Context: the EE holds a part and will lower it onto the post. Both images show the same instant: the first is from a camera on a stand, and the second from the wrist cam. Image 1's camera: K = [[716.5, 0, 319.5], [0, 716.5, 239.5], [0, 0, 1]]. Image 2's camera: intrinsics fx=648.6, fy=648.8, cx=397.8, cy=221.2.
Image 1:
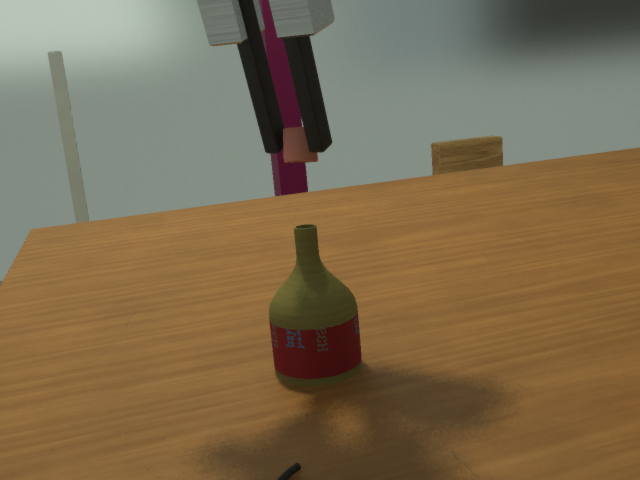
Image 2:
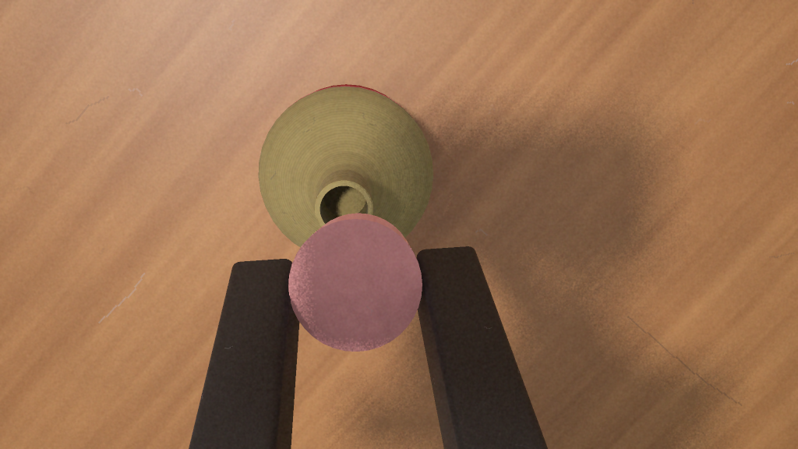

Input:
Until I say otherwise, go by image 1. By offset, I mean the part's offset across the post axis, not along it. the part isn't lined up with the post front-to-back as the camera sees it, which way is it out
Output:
forward, toward the camera
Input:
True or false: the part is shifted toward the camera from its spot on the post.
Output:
True
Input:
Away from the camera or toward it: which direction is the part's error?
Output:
Toward the camera.
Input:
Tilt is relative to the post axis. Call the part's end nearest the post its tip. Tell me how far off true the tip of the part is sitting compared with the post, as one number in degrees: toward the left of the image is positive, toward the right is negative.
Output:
4°
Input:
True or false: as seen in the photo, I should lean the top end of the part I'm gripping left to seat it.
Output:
True
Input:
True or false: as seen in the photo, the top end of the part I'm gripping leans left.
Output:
False
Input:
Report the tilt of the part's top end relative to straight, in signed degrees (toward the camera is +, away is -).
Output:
-9°
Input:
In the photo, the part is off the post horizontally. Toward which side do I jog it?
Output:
The left side
